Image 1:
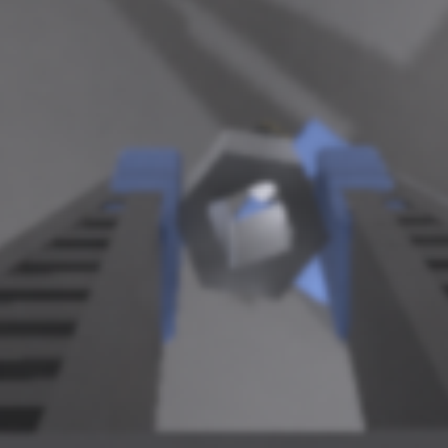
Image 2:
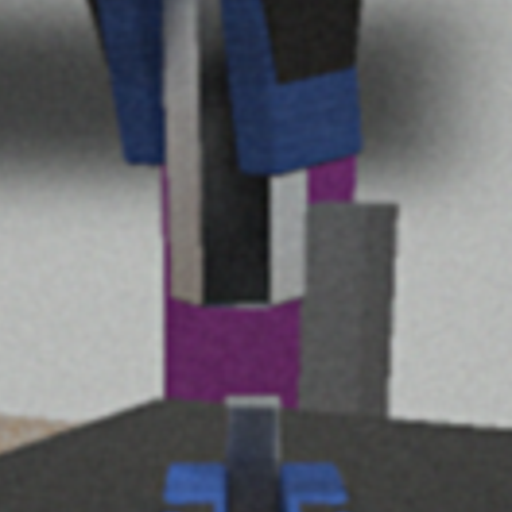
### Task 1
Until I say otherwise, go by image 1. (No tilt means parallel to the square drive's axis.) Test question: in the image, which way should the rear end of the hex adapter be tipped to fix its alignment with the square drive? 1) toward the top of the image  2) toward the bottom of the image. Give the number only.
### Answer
1
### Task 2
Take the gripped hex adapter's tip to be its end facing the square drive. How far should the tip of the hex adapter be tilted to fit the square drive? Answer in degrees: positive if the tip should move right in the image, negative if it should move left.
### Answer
+2°
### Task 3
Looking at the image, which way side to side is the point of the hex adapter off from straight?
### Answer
Left
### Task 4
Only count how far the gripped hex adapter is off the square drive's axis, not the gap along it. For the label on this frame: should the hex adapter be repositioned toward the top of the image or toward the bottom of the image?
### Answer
Top
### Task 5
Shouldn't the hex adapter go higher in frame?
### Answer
Yes
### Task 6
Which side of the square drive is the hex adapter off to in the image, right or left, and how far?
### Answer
Left, 1 mm
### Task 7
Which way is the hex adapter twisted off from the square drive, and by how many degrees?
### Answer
Clockwise, 31°
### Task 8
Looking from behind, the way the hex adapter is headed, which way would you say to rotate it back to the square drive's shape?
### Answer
Counterclockwise.
